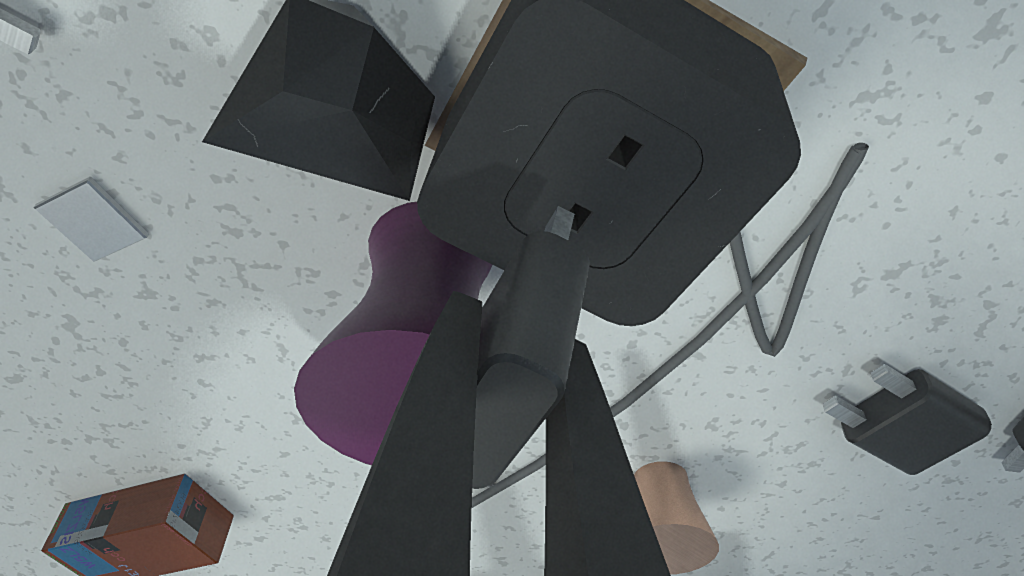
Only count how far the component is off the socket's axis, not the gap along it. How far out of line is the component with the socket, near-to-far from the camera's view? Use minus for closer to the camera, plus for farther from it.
+7.4 mm
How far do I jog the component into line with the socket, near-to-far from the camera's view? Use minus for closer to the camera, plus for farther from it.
-7.4 mm
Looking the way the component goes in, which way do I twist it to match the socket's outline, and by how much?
Clockwise, 4°
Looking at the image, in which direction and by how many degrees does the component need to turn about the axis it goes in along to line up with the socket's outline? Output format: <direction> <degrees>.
clockwise 4
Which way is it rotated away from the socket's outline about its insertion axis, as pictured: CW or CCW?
CCW
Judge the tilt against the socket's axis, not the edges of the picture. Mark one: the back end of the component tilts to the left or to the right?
left
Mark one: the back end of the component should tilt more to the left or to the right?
right
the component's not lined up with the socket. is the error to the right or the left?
to the left
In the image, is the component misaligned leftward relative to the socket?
Yes
